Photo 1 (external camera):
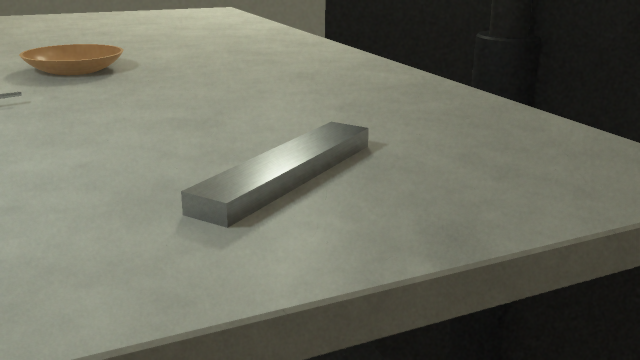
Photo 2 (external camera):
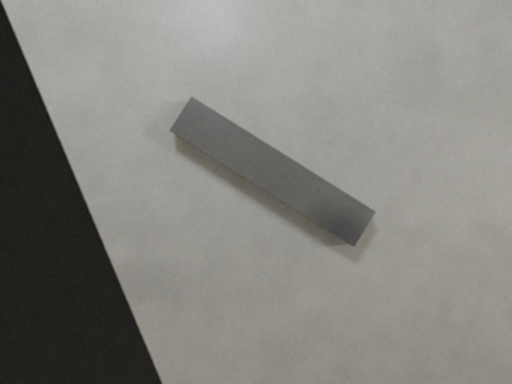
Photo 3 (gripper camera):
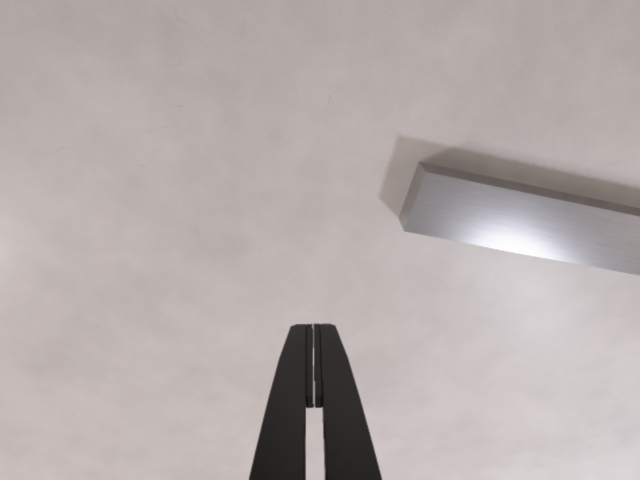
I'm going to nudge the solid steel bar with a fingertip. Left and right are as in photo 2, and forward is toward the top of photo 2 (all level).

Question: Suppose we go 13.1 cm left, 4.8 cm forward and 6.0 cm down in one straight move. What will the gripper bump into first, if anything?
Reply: Nothing
